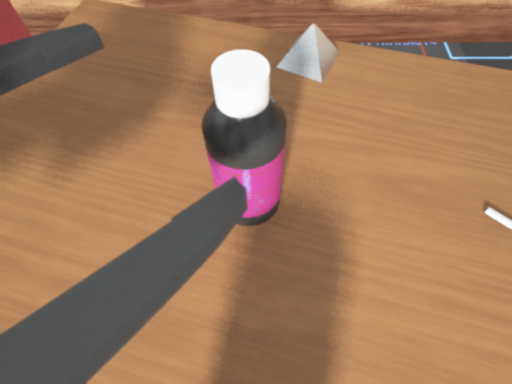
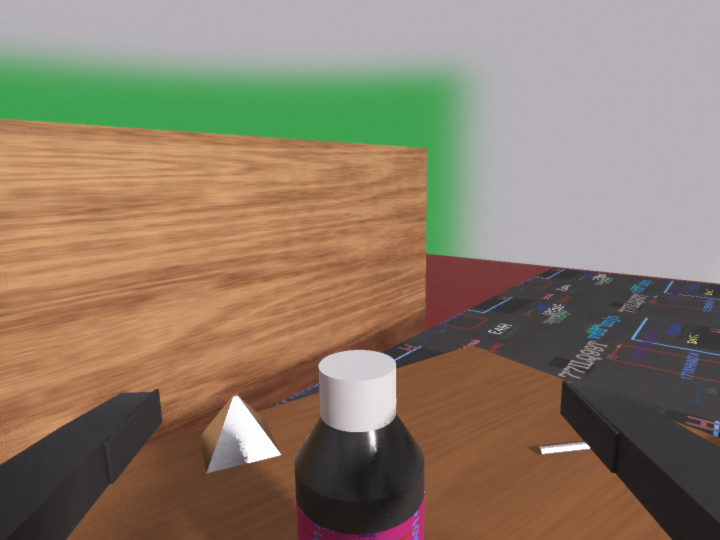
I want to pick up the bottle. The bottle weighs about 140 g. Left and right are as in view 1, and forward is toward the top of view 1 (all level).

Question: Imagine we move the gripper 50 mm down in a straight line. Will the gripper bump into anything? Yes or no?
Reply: No
